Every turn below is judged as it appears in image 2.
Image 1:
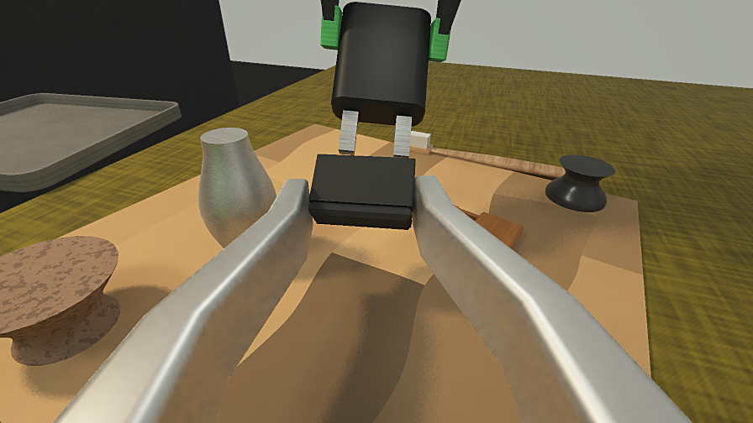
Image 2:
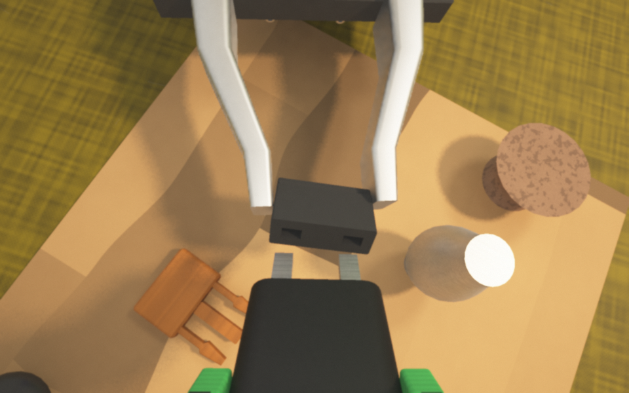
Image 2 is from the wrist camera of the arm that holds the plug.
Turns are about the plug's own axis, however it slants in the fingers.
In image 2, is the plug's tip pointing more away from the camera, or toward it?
Away
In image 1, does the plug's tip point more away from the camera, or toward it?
Toward
